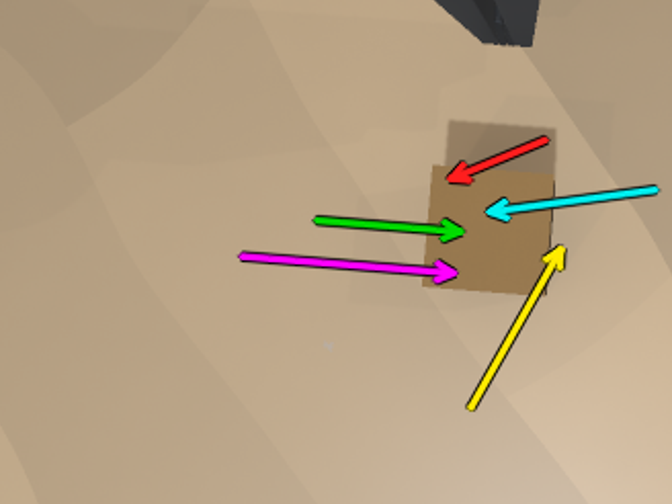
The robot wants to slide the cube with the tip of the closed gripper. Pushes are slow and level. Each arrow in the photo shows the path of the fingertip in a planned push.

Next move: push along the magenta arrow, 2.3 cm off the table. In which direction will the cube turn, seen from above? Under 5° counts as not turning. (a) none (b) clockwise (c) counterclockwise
c

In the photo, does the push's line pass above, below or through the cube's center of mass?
Below it

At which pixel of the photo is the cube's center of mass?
(493, 234)

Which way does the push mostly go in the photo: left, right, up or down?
right
